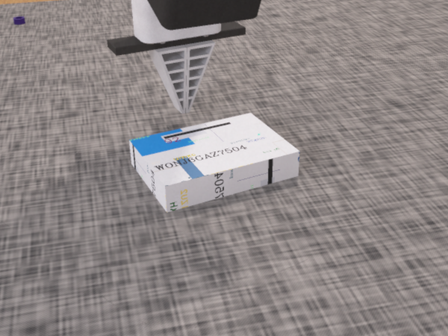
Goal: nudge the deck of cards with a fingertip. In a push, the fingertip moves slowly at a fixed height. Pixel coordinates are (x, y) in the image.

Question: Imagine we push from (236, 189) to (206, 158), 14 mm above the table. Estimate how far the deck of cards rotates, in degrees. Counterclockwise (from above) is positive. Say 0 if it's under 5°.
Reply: -8
